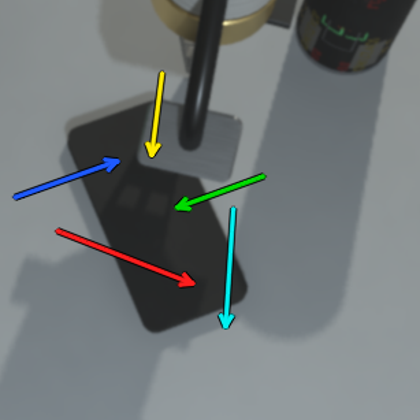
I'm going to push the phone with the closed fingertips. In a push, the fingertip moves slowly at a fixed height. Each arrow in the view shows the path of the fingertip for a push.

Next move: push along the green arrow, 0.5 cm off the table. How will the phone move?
It slides along with almost no turn.

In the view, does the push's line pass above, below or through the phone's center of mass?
Through it

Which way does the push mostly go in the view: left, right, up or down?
left

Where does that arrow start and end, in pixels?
From [263, 176] to [177, 207]
